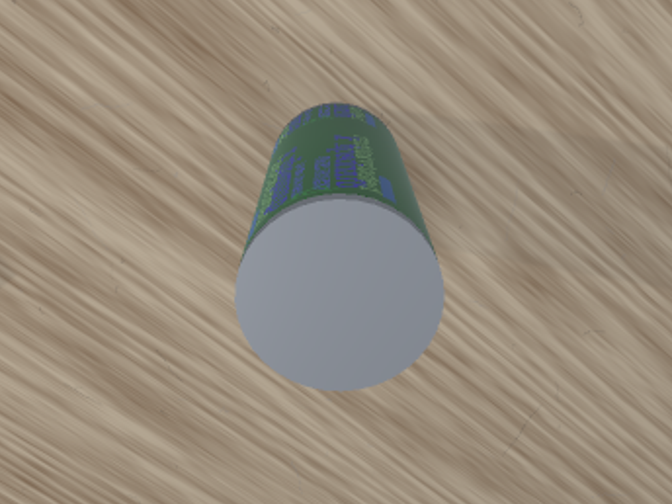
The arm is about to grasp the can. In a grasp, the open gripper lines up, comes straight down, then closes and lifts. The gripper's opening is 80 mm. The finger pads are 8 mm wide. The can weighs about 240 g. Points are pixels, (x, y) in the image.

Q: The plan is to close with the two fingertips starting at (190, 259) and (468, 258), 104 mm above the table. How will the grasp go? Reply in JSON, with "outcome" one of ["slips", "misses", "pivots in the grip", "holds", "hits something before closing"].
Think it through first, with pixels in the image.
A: Way in: clear.
The fingers overlap it by 30 mm from their tips.
Width at the pads: 52 mm
Once gripped, the pads press on it head-on.
Weight: about 240 g
Center of mass: (337, 217), 2 mm horizontally from the middle of where it's gripped
The pads can hold that.
Answer: {"outcome": "holds"}
